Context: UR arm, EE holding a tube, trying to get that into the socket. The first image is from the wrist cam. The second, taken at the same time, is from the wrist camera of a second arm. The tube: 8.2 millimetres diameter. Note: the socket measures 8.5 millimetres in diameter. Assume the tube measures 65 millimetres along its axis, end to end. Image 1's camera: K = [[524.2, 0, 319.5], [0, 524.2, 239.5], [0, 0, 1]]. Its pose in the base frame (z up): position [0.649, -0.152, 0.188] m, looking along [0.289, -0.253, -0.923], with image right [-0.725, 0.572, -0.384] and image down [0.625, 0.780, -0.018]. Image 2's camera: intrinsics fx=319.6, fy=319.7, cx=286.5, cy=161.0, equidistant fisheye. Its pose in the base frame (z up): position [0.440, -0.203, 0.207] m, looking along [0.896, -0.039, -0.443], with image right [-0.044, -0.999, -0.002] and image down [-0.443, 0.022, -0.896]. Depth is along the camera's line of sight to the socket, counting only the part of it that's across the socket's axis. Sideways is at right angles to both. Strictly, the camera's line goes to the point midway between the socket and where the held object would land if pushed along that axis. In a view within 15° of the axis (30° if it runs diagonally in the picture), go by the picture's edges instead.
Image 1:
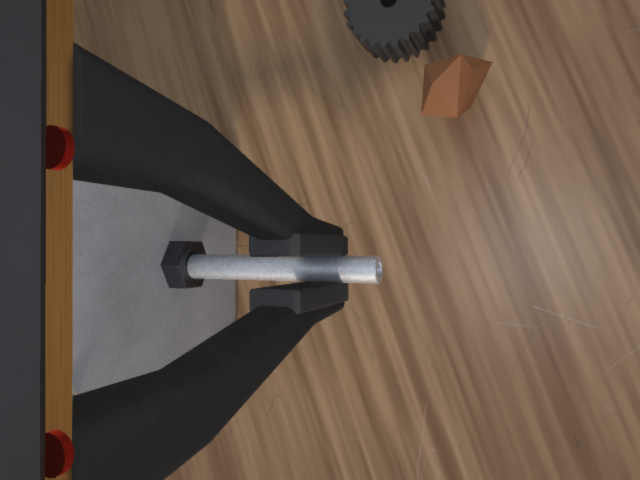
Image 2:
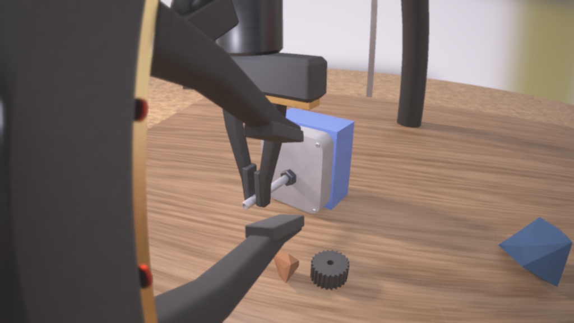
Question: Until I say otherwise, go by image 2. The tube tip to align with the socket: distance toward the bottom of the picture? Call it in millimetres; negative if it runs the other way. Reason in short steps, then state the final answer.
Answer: Tip at (285, 178), socket at (286, 179)
Gap along the axis ≈ 0.1 mm
Pushed straight in, it lands at (285, 178)
Its miss has a component of 0.6 px toward the top of the picture
Scale that way ≈ 0.94 px/mm
Offset = 0.6 / 0.94 = 0.6 mm
=> +0.6

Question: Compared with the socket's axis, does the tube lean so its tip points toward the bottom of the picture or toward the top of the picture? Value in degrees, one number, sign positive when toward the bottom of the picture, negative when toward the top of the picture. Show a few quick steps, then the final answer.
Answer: Tip at (285, 178)
50 mm back along its center line: (254, 199)
If it were straight, that would be at (254, 199)
The difference has a component of 0.0 px toward the bottom of the picture
At about 1.05 px/mm, that's 0.0 / 1.05 = 0.0 mm
Its tail end leans asin(0.0 / 50) = 0° that way
=> 0
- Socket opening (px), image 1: (194, 264)
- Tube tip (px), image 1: (194, 266)
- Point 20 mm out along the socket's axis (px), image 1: (246, 265)
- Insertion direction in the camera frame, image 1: [-0.92, 0.00, 0.38]
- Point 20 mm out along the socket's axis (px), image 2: (274, 186)
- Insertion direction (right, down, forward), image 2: [0.59, -0.36, 0.73]
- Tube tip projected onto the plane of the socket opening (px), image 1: (194, 266)
